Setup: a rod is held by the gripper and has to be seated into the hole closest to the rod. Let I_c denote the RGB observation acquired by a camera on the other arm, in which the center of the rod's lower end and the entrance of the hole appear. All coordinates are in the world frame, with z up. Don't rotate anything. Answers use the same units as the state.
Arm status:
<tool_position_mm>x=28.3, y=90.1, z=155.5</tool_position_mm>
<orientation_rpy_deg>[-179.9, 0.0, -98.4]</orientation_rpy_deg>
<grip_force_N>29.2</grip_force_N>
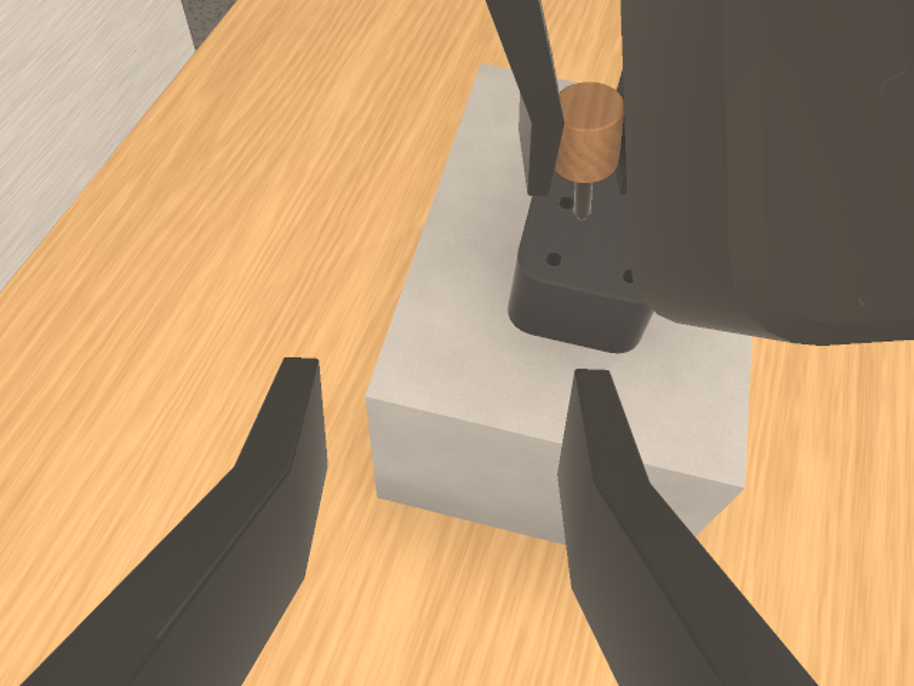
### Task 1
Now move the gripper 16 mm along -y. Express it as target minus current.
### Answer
x=0.0, y=-16.0, z=0.0
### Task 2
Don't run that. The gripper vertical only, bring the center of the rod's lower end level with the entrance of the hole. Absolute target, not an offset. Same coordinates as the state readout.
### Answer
x=28.3, y=90.1, z=136.0
